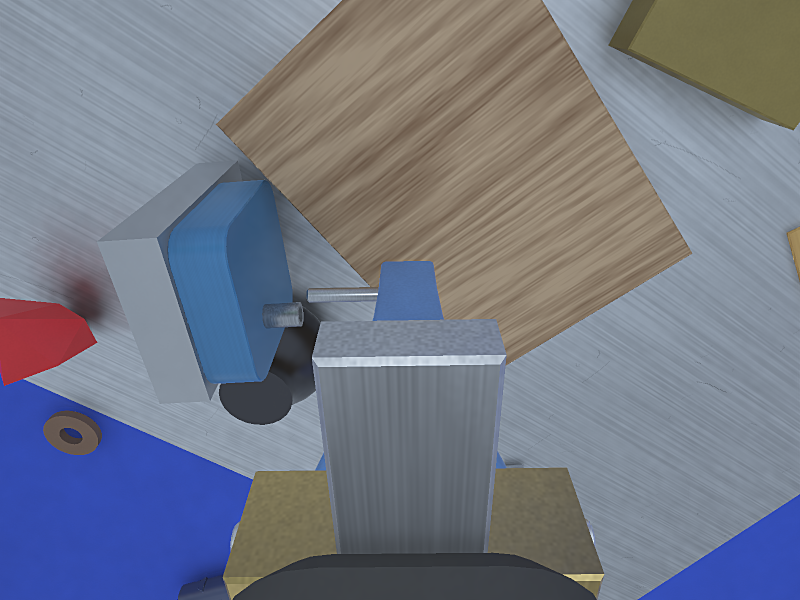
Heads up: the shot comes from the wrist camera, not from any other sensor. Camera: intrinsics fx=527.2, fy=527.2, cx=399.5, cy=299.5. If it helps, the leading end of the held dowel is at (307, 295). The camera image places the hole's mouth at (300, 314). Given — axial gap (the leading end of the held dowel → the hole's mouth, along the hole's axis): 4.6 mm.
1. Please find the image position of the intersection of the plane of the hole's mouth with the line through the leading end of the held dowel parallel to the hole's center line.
(292, 296)
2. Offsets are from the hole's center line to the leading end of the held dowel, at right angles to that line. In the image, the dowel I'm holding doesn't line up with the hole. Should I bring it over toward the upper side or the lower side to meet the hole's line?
lower
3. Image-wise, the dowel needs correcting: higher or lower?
Lower
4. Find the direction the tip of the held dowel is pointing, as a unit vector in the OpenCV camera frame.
[-1.00, 0.02, 0.02]
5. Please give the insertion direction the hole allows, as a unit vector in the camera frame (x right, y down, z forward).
[-1.00, 0.06, 0.05]
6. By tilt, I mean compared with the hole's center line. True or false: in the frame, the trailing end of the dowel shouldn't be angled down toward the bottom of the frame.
True
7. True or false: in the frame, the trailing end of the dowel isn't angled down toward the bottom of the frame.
False
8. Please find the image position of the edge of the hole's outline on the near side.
(298, 314)
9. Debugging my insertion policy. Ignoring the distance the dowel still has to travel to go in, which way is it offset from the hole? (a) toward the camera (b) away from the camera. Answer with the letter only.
a
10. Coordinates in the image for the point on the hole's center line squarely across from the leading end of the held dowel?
(314, 313)
